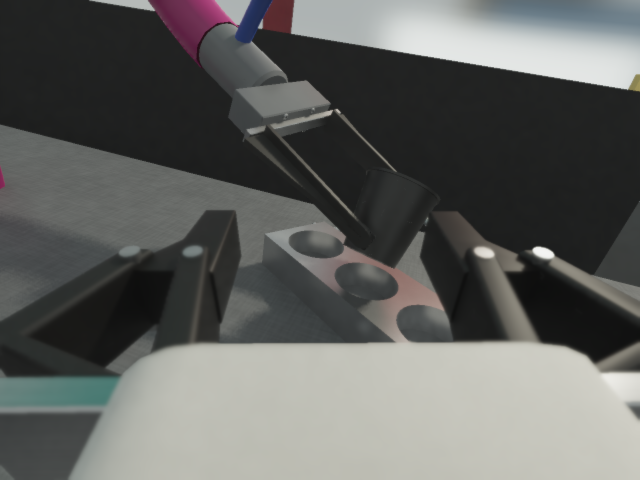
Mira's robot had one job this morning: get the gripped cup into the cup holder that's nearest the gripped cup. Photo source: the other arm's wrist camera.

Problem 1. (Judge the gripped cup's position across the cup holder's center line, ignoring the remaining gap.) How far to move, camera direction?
5.1 mm away from the camera.

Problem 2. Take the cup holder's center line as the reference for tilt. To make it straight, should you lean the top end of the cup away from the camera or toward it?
toward

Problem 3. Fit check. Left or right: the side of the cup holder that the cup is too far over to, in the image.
Left

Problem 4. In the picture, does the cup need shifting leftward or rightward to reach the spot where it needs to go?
It needs shifting rightward.
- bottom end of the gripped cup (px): (368, 256)
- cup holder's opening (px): (366, 279)
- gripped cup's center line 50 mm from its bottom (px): (395, 200)
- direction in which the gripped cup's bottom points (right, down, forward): [-0.43, 0.90, -0.01]
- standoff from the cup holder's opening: 0.0246 m
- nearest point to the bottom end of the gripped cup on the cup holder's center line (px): (372, 254)
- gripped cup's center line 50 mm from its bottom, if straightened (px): (383, 198)
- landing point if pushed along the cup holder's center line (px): (362, 282)
